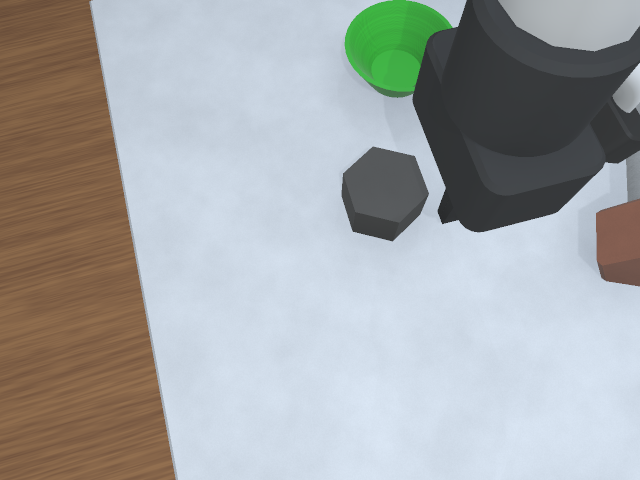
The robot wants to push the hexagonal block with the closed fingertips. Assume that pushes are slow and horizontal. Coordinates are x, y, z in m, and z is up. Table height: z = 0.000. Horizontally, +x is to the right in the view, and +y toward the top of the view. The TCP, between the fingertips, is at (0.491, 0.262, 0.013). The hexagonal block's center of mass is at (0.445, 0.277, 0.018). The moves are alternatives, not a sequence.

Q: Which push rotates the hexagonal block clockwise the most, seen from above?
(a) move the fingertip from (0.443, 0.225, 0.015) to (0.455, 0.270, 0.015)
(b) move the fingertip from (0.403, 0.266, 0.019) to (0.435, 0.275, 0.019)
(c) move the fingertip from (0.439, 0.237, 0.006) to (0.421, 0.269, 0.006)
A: (c)
